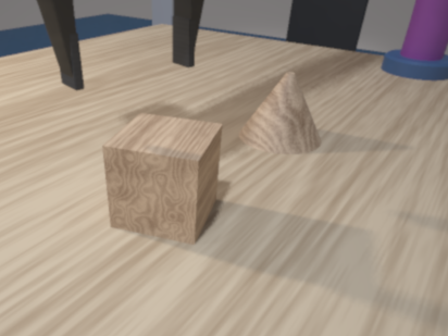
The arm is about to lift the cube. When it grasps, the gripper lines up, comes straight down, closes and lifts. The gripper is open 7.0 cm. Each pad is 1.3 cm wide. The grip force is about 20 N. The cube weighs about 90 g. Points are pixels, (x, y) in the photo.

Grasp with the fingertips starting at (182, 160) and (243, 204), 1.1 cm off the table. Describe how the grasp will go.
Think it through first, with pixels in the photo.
Way in: clear.
The fingers overlap it by 4.2 cm from their tips.
They meet a corner or a slope.
That's too steep for friction to hold.
Answer: It slips out as the fingers close.
